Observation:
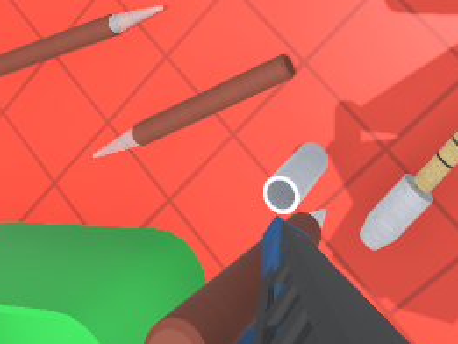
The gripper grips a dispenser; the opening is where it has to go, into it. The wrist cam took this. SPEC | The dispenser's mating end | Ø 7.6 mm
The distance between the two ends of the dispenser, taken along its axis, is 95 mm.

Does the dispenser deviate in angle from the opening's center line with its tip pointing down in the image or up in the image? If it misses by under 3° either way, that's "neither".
Down

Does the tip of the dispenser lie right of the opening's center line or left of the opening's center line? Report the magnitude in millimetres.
Right, 15.4 mm

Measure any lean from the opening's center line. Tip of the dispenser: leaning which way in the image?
Left
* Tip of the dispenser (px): (323, 212)
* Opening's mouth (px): (280, 194)
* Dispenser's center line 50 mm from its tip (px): (272, 261)
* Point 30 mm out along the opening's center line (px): (241, 239)
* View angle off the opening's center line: 29°
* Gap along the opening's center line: 7.0 mm
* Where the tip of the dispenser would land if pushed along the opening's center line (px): (330, 202)
